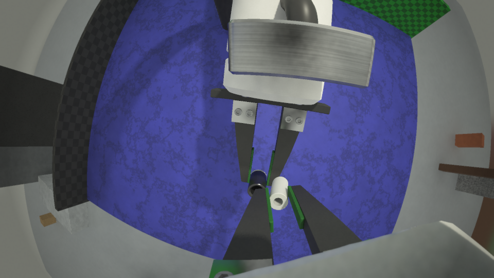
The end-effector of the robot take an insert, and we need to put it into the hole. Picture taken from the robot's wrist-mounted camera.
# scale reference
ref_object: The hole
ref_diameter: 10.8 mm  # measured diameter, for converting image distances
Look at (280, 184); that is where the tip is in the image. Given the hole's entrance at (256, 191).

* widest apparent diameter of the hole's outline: 13 px
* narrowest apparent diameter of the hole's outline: 10 px
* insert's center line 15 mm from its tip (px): (279, 194)
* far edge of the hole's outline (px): (256, 196)
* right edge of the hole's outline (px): (263, 191)
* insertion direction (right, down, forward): [0.11, -0.32, 0.94]
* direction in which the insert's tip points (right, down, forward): [0.22, -0.15, 0.97]
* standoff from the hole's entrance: 22.6 mm
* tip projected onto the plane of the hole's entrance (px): (278, 167)

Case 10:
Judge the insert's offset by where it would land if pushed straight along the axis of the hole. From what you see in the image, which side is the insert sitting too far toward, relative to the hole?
The right

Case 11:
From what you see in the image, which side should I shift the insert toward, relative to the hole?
The left

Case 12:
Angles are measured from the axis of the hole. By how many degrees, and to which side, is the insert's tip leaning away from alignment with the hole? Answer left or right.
6 degrees, right

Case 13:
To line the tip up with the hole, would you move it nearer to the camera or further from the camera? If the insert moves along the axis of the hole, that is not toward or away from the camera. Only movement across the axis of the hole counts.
further

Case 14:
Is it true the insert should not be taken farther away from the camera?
No

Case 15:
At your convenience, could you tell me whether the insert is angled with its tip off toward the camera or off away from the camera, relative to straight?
Away
